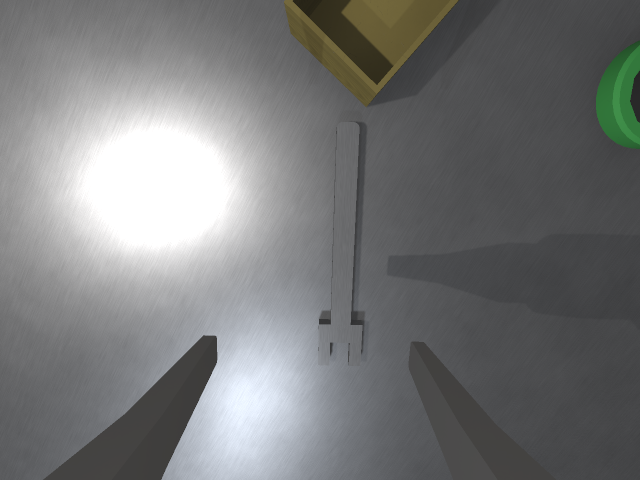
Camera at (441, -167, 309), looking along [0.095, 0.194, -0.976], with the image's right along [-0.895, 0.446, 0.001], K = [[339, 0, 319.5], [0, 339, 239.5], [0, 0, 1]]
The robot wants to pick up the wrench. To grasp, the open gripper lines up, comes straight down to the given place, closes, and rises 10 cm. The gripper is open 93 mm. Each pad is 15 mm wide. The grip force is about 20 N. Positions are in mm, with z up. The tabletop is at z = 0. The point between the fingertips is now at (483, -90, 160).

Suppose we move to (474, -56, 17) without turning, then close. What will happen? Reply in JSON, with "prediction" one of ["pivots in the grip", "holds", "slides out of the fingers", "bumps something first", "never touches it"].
{"prediction": "never touches it"}

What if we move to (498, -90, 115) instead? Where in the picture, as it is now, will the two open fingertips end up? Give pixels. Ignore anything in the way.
(217, 319) and (367, 323)

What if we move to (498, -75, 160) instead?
(206, 385) and (393, 390)

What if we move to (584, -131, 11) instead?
(146, 270) and (248, 273)

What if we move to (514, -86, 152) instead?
(173, 370) and (353, 375)

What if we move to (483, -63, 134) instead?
(254, 362) and (416, 366)

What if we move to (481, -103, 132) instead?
(222, 301) and (390, 306)

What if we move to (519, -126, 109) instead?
(162, 280) and (312, 285)

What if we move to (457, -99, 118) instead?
(268, 279) and (425, 284)
